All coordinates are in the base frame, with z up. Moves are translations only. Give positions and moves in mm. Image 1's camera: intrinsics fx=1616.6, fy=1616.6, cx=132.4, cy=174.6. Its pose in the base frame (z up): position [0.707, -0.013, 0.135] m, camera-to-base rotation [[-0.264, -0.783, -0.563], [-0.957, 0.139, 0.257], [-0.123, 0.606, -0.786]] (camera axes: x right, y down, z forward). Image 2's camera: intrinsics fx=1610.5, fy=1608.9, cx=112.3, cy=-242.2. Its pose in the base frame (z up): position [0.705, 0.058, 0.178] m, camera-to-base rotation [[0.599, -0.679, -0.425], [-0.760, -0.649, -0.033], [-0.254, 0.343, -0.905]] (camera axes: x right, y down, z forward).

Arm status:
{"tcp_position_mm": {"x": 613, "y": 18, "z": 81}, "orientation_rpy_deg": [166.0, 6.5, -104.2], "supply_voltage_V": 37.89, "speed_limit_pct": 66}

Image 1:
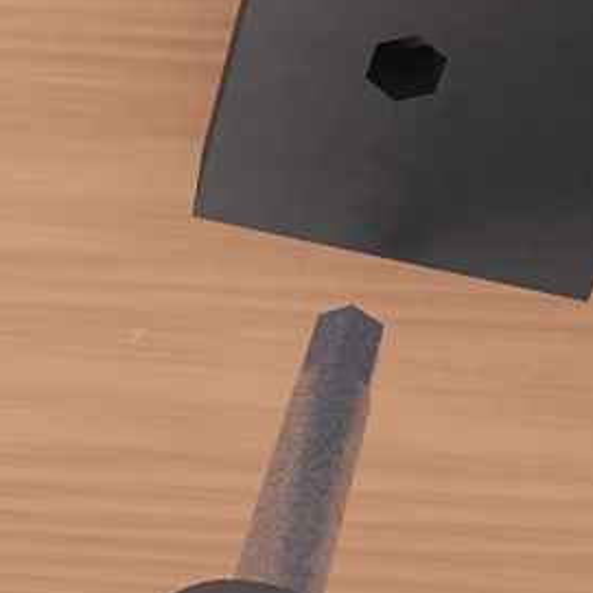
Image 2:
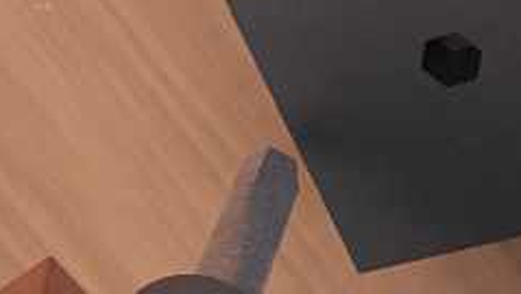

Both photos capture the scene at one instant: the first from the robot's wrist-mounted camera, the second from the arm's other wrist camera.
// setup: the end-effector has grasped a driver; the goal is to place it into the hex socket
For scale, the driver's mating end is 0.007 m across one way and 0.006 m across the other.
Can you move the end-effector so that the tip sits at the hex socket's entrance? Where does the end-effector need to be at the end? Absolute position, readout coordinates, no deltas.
{"x": 632, "y": 10, "z": 68}
